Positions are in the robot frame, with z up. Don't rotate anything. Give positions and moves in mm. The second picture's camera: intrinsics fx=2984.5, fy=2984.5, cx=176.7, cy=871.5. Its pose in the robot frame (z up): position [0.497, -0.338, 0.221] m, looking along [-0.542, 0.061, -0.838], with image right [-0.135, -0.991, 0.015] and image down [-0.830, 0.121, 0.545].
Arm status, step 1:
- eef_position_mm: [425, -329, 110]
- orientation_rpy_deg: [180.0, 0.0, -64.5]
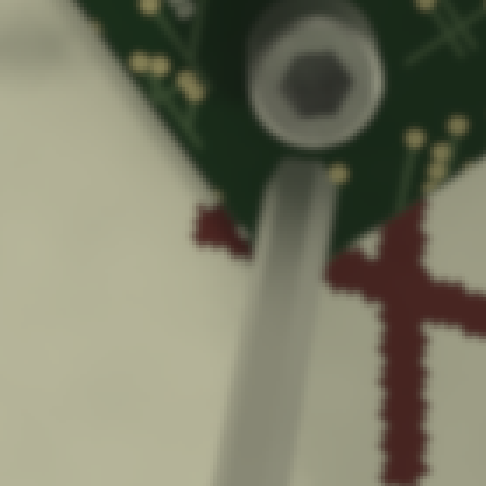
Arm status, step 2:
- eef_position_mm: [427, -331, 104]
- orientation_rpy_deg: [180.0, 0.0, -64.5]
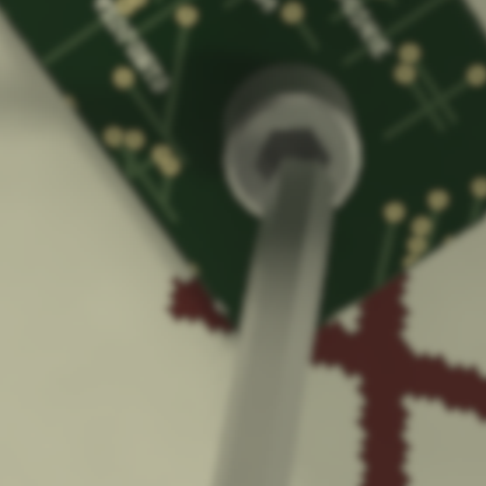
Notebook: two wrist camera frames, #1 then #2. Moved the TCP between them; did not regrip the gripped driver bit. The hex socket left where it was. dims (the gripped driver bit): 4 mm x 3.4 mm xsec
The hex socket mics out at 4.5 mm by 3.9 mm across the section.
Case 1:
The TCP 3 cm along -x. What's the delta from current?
[-30, 0, 0]
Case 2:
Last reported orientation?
[180.0, 0.0, -64.5]
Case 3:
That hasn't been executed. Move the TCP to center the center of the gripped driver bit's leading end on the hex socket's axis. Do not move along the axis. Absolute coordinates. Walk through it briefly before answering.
Now at [427, -331, 104]
Move by [1, 0, 0]
x: 427 + 1 = 428
y: -331 + 0 = -331
z: 104 + 0 = 104
Final answer: [428, -331, 104]
